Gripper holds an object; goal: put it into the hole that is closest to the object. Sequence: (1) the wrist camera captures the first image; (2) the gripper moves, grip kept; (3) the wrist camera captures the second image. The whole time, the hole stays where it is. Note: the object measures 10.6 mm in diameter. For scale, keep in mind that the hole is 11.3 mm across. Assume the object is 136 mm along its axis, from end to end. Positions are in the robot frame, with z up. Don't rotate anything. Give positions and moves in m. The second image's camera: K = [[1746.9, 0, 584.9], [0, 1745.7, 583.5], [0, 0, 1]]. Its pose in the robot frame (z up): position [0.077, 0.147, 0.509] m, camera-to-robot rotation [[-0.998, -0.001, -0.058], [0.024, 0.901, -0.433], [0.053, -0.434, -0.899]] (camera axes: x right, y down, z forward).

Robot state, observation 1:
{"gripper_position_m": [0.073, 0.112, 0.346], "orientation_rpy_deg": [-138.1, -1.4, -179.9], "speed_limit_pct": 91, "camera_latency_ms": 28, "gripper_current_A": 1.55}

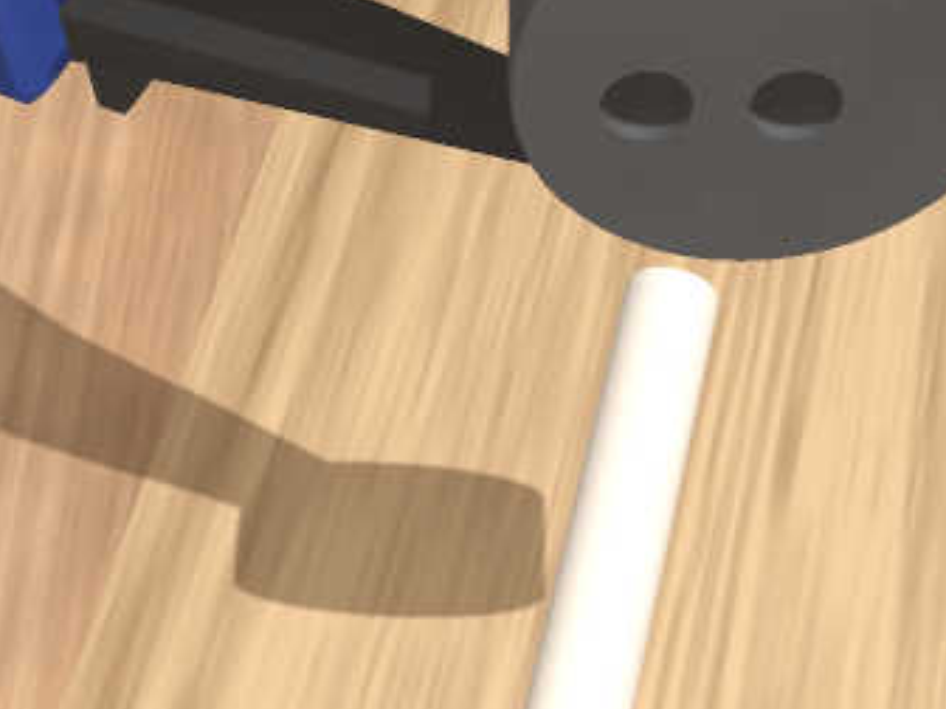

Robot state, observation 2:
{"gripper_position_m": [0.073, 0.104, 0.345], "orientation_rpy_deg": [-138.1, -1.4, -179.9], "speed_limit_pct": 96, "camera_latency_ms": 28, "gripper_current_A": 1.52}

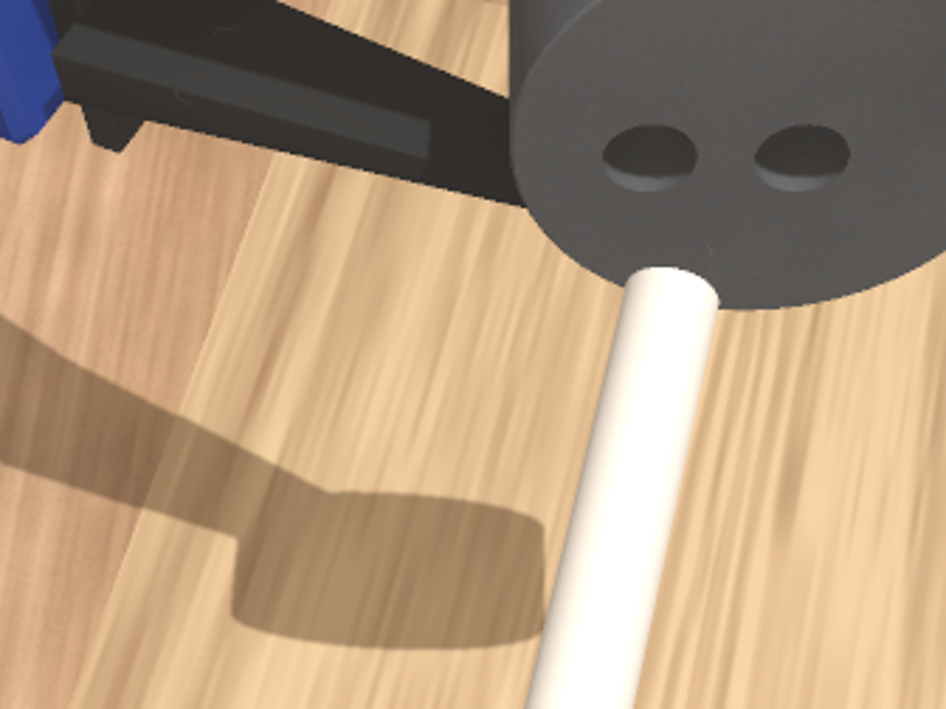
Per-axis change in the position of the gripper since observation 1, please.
[0.000, -0.008, -0.001]

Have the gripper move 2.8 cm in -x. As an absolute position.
[0.045, 0.104, 0.345]
